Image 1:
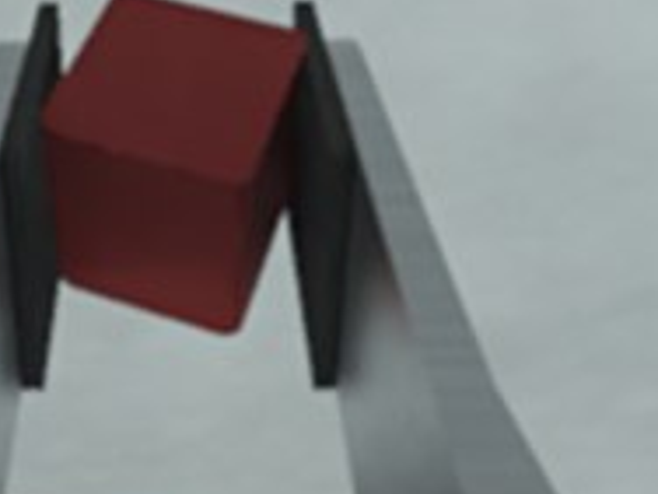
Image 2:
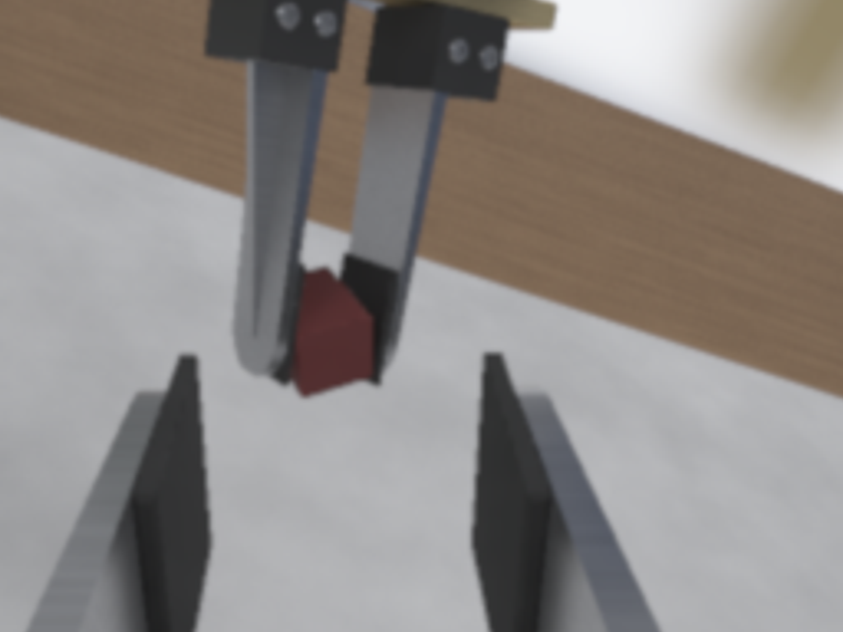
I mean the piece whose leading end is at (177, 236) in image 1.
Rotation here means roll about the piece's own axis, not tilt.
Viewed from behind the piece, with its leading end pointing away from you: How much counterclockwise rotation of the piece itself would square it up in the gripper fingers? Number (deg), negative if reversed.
20
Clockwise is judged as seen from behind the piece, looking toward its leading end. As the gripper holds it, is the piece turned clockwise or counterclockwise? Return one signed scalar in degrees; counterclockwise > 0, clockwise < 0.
-20
